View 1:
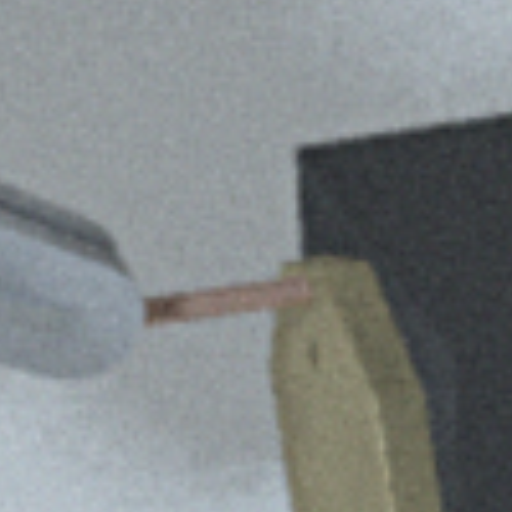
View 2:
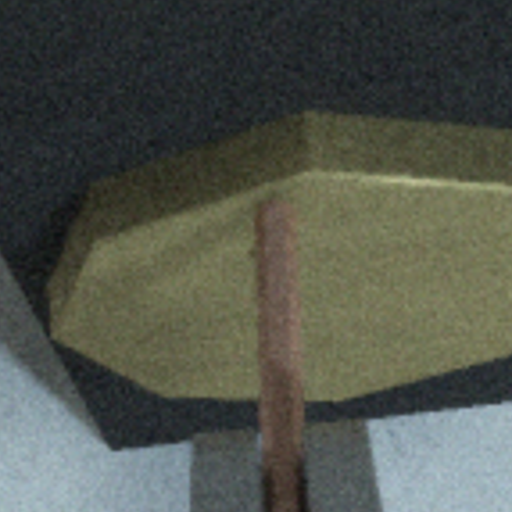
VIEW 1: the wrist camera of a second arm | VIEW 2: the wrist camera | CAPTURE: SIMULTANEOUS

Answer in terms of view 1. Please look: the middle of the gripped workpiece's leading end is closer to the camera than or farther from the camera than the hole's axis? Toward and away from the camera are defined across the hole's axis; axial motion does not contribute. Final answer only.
Closer
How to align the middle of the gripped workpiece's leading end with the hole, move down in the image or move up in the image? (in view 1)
Down
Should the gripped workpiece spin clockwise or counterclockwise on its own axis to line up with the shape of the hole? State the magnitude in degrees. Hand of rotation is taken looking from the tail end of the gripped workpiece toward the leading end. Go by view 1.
Can't tell exactly from this view: somewhere between 7° clockwise and 27° counterclockwise. I'd look again from closer, or from another side.
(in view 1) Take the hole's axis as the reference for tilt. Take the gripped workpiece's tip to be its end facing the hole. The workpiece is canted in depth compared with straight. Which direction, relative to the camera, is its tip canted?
Toward the camera
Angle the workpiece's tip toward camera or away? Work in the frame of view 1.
away
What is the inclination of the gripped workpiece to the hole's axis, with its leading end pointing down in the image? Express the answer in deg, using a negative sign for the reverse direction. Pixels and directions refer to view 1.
2
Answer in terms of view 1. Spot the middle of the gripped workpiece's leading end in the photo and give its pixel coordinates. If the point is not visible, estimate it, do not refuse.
x=308, y=289
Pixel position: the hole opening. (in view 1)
x=313, y=351
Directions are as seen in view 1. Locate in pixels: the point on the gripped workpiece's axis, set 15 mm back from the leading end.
x=184, y=307
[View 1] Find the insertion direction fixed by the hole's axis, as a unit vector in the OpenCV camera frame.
[0.94, -0.17, 0.28]
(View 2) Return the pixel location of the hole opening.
x=269, y=251
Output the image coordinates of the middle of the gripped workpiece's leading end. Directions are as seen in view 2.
x=275, y=208
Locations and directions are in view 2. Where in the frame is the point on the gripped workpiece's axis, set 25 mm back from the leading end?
x=285, y=499
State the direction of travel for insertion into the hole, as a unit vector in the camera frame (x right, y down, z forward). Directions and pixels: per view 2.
[-0.12, -0.92, 0.37]
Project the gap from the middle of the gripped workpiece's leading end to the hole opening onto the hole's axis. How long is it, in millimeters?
0.6 mm
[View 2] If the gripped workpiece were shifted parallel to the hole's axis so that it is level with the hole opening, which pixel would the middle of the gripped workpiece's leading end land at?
x=274, y=201
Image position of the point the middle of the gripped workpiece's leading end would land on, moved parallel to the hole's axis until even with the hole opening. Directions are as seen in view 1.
x=313, y=288
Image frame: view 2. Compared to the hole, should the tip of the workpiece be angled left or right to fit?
Left.
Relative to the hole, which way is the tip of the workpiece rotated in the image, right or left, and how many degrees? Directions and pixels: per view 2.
Right, 4 degrees
